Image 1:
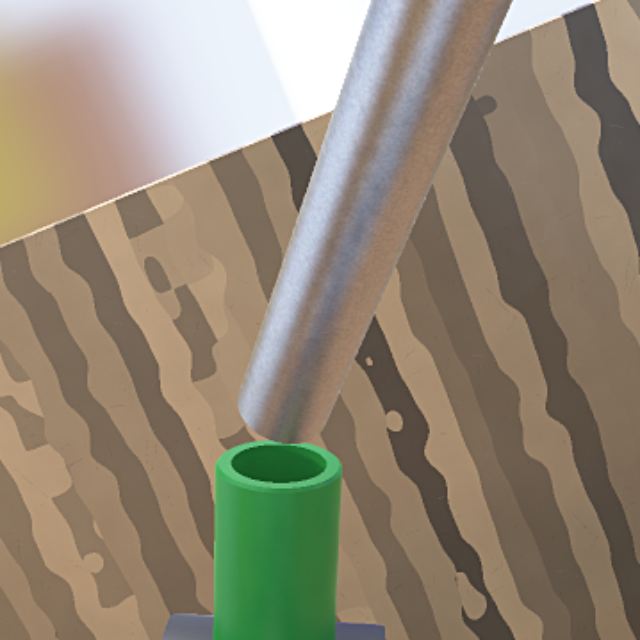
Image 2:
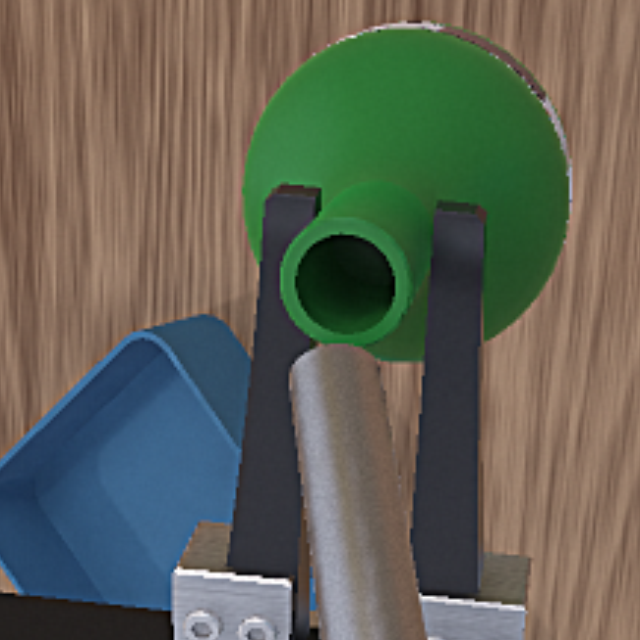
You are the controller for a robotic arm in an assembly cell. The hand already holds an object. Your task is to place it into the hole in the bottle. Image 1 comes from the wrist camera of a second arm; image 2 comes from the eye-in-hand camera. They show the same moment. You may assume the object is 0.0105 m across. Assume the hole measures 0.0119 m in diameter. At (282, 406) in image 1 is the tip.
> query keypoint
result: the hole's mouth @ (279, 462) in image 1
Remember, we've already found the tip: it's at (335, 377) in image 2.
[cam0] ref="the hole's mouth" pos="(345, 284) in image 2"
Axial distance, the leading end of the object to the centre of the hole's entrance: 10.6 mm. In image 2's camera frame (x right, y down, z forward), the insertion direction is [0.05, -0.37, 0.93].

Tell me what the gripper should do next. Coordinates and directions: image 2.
Swing the object's rear end 12 deg to the left and 29 deg toward the top of the picture, pivoting on its tip. Shift the object 0.009 m toward the top of the picture. Then push it straight in.
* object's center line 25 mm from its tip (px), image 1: (345, 245)
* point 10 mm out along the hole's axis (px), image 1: (281, 386)
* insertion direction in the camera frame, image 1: [-0.04, 0.96, 0.26]
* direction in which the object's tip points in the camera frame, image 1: [-0.27, 0.68, 0.68]
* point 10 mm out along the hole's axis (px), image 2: (332, 302)
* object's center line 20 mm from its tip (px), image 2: (354, 507)
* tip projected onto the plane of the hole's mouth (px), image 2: (347, 356)
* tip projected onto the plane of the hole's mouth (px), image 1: (280, 492)
